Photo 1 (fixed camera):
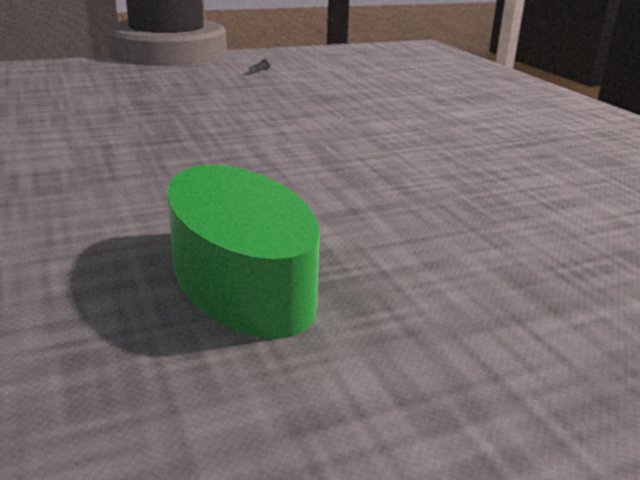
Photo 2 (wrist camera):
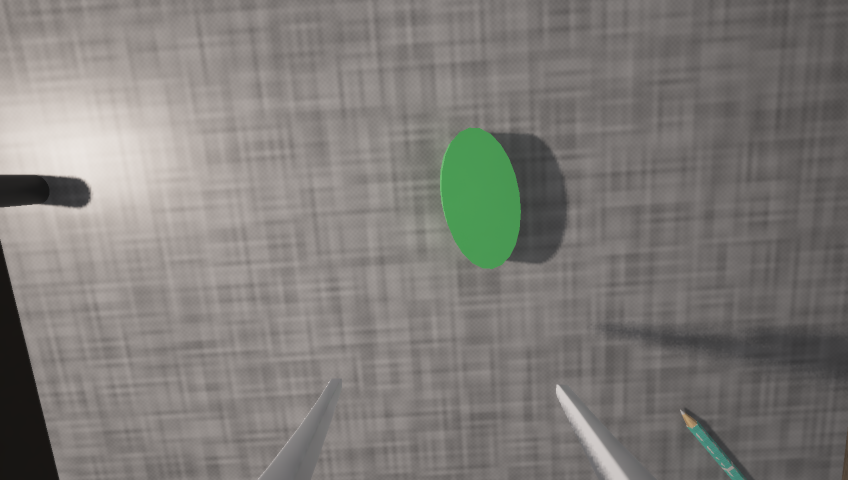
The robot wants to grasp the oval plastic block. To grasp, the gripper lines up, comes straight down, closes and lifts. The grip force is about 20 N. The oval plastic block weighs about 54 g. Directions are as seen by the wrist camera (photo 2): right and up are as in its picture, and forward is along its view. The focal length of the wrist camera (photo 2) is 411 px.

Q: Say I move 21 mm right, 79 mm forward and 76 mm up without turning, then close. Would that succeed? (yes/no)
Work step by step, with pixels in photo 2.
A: Open fingertips: [409, 193] and [548, 196]
Their height above the table: 13 mm
Way in: clear.
The fingers overlap it by 13 mm from their tips.
Width at the pads: 40 mm
Once gripped, the pads press on it about 5° from head-on.
Weight: about 54 g
Center of mass: [478, 198], 2 mm horizontally from the middle of where it's gripped
The pads can hold that.
Answer: yes
